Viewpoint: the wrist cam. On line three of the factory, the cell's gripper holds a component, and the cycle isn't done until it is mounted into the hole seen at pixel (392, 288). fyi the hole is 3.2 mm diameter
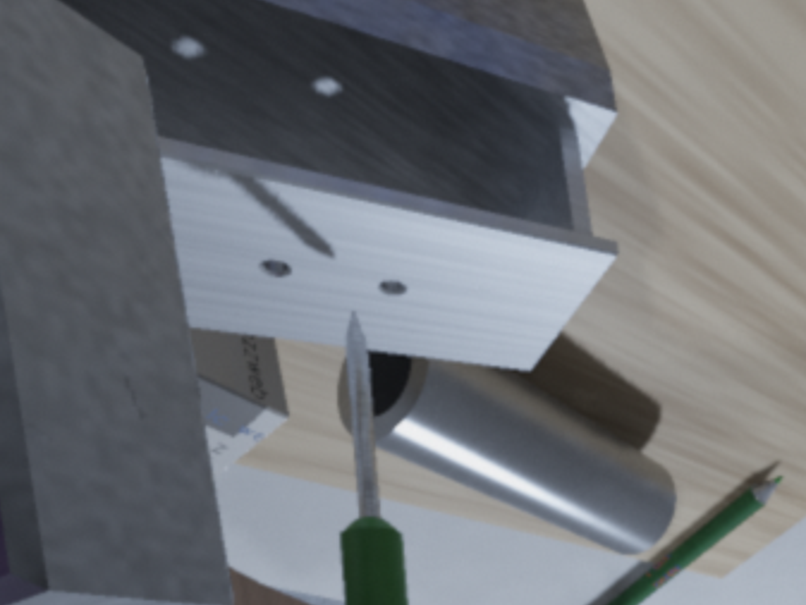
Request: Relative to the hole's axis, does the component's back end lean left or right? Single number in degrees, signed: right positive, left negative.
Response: -3

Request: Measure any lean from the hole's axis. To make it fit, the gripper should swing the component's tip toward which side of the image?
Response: Left

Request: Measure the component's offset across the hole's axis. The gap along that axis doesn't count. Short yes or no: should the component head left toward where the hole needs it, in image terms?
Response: No

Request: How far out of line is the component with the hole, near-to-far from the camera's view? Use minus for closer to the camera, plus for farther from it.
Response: -3.5 mm

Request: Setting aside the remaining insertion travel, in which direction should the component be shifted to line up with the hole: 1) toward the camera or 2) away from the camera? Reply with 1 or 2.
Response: 2
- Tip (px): (353, 311)
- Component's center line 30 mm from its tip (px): (370, 520)
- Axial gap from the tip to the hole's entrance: 5.7 mm
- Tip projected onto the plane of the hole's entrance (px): (348, 272)
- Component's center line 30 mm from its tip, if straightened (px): (381, 519)
